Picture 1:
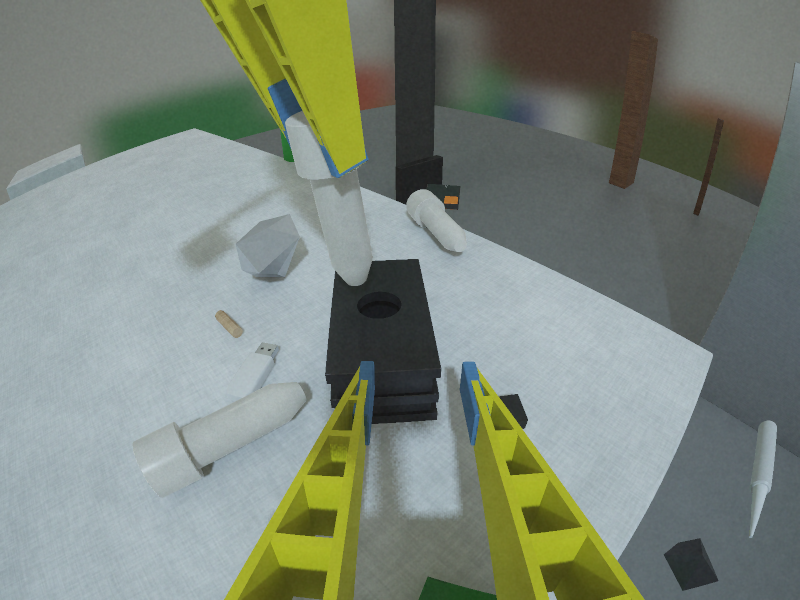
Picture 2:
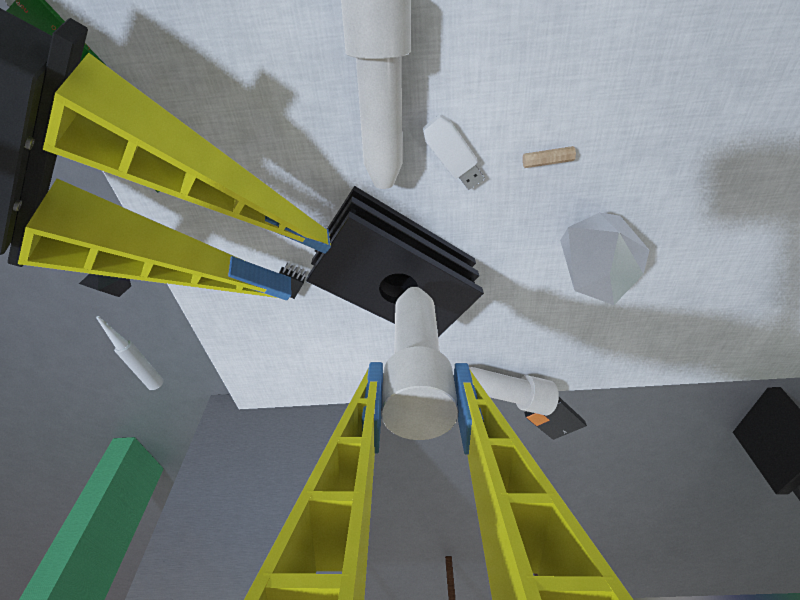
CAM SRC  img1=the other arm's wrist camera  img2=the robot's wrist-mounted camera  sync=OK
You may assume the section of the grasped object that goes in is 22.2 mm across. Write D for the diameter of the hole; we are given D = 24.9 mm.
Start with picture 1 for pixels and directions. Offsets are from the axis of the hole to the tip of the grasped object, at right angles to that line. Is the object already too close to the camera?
No

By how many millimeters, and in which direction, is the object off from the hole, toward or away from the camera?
3.7 mm away from the camera

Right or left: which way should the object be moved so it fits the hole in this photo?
right

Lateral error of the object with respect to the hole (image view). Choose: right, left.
Left

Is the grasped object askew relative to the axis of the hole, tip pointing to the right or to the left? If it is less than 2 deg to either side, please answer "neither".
right

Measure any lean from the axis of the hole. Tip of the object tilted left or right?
Right

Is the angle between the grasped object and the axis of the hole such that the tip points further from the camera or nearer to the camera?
further

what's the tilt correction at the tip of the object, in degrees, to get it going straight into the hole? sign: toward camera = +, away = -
+5°
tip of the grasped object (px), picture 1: (356, 279)
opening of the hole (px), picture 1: (379, 304)
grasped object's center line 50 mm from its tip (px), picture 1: (338, 198)
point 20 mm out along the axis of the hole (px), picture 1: (377, 274)
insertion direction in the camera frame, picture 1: [0.01, 0.80, 0.60]
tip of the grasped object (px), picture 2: (414, 295)
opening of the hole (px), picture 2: (398, 289)
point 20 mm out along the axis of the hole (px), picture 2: (398, 309)
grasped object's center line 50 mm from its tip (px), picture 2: (416, 348)
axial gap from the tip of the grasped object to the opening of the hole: 15.5 mm
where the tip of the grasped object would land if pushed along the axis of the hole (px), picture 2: (413, 279)
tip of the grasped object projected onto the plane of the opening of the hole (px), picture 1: (358, 302)

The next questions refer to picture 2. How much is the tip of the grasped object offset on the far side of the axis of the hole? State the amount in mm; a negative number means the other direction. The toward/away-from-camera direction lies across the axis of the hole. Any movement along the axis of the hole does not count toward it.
-7.6

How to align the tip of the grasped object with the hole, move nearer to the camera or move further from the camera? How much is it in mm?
further, 7.6 mm
